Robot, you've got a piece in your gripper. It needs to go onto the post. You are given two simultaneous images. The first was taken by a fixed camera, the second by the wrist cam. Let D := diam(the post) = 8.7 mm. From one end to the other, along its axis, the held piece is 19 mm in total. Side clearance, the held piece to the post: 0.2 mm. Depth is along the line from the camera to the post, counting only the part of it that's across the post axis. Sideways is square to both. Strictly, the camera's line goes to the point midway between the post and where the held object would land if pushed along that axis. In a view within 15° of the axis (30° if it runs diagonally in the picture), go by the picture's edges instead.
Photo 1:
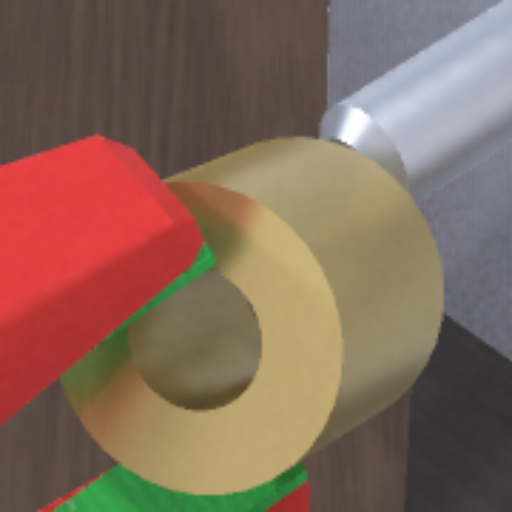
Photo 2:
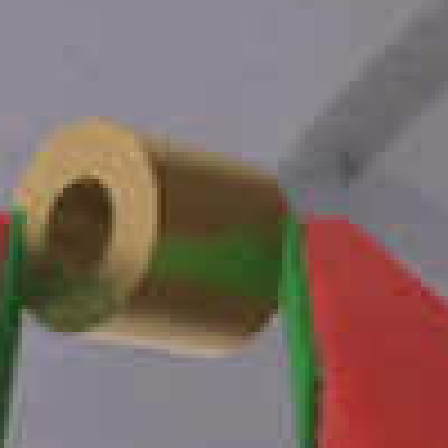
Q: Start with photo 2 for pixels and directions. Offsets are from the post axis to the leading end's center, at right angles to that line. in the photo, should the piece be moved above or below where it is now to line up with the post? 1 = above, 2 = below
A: 2
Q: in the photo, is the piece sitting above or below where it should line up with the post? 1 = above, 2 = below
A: 1
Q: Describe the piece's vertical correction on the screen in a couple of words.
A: Move it down
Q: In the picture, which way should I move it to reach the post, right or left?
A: left
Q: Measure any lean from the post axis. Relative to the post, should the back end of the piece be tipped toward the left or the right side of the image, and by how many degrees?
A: Toward the right side, 28 degrees
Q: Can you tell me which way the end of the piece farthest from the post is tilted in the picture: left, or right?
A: Left
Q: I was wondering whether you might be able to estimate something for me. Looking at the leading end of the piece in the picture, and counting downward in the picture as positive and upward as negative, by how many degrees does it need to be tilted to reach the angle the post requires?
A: -19°
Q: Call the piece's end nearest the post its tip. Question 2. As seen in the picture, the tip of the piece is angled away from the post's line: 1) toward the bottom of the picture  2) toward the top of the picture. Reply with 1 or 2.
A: 1
